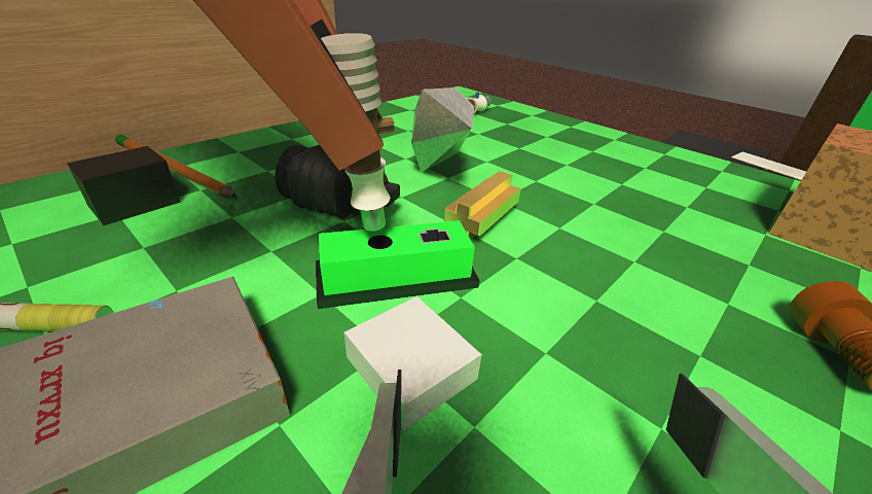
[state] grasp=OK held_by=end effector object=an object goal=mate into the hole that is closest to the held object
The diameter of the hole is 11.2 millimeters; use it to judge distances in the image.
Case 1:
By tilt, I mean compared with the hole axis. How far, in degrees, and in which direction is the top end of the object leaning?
6° to the left
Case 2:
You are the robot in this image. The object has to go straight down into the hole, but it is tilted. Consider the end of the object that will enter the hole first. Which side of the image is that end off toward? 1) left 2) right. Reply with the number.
2
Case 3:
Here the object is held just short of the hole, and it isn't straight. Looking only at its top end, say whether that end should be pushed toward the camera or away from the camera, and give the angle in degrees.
Away from the camera, 3°
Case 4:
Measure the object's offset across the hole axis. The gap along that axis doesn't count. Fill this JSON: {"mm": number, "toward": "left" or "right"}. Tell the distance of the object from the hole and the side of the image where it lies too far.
{"mm": 2.2, "toward": "left"}
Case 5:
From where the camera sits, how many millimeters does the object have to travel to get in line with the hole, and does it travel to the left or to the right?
2.2 mm, to the right
